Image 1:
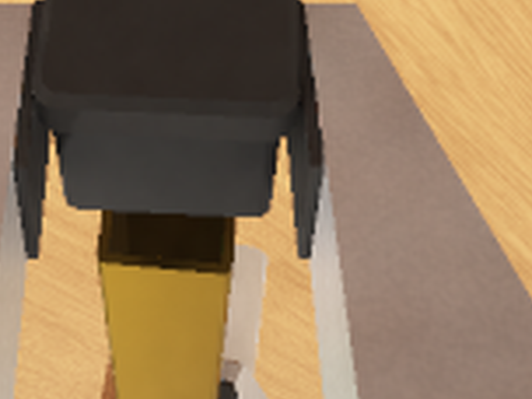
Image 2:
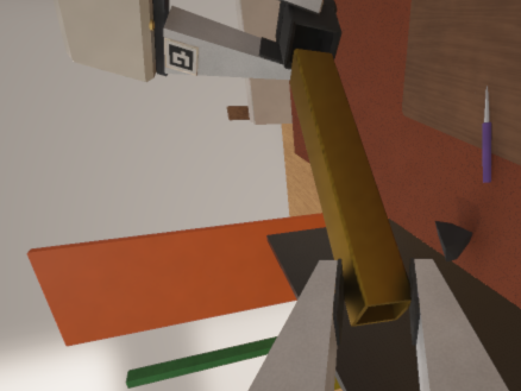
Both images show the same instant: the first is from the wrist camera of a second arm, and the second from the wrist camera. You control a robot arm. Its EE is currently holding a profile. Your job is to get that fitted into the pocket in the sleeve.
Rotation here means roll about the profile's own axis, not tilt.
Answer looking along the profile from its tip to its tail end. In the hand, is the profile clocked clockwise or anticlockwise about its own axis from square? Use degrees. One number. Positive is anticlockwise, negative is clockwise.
+19

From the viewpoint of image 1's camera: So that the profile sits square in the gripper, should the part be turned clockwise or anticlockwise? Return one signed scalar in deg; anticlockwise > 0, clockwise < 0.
-19

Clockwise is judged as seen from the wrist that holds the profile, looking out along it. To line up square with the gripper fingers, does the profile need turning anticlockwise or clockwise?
anticlockwise

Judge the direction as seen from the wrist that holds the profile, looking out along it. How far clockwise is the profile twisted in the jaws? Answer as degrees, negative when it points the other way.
+19

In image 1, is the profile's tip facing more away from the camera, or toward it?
toward
